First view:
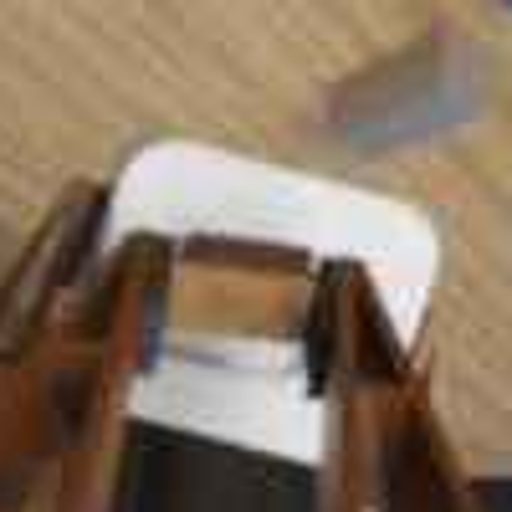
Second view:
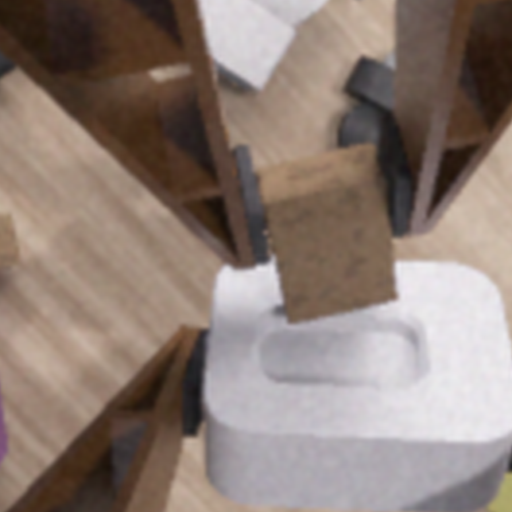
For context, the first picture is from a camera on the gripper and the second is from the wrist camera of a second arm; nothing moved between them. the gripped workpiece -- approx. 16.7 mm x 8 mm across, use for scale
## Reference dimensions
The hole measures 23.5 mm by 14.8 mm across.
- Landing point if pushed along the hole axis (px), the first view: (245, 262)
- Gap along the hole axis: 2.8 mm
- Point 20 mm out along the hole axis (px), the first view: (254, 352)
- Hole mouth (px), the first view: (231, 312)
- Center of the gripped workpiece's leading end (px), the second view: (339, 298)
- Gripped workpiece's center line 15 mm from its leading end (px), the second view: (326, 218)
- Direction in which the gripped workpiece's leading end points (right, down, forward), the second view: [0.17, 0.71, 0.68]

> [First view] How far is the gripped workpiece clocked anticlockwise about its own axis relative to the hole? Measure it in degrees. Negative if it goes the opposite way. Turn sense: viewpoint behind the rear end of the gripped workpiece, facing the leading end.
10

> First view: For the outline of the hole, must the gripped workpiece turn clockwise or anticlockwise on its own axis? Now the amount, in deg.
10° clockwise

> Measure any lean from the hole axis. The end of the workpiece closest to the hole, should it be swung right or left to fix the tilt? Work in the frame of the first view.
It should be swung left.

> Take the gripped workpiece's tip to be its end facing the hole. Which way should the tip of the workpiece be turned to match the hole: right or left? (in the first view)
Left

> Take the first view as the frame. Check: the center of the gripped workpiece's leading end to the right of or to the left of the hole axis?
Right

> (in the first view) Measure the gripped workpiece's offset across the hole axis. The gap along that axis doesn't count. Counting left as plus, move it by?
1.7 mm
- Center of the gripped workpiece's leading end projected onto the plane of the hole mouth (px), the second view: (338, 312)
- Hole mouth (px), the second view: (340, 344)

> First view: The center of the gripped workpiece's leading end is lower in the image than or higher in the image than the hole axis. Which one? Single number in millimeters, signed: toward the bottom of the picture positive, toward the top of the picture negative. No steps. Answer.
-6.8

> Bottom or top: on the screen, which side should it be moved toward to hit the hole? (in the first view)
bottom
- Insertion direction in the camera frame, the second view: [-0.03, 0.74, 0.67]
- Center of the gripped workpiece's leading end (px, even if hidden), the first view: (248, 267)
